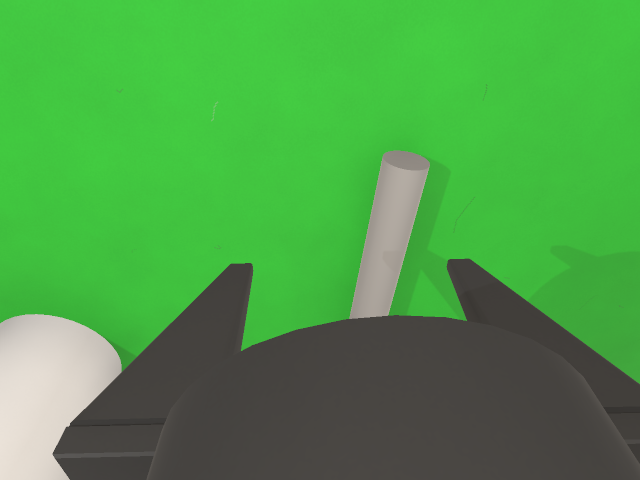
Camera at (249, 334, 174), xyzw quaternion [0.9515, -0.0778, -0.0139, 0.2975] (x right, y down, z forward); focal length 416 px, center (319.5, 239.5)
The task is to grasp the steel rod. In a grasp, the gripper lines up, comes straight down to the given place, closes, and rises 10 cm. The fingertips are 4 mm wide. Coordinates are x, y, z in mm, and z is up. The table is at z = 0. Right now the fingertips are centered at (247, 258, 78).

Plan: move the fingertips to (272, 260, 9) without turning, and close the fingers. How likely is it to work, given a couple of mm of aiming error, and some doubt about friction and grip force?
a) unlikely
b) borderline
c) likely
a

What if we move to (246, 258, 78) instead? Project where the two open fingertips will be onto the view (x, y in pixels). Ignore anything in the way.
(249, 267) and (443, 263)

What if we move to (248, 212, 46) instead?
(291, 305) and (427, 302)

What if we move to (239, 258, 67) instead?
(229, 249) and (409, 246)

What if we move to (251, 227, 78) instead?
(286, 338) and (456, 334)
